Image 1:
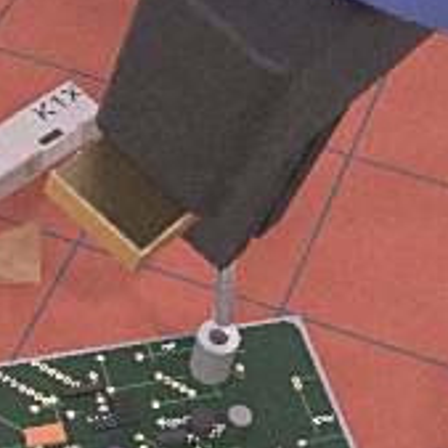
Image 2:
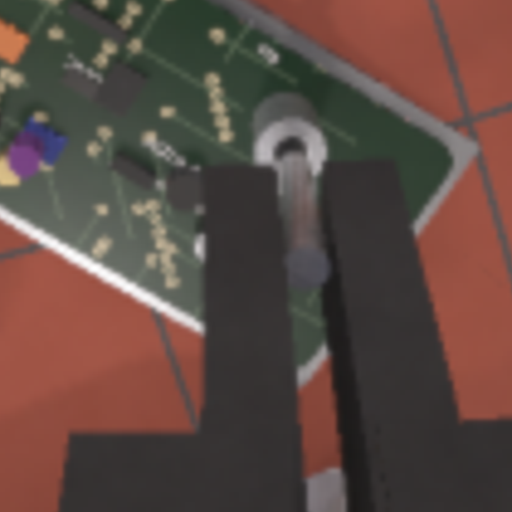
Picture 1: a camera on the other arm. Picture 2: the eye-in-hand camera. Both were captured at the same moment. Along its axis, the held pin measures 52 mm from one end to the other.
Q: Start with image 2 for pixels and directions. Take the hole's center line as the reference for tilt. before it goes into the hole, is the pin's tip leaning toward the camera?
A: no
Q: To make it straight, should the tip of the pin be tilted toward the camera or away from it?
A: The tip should be tilted 9° toward the camera.
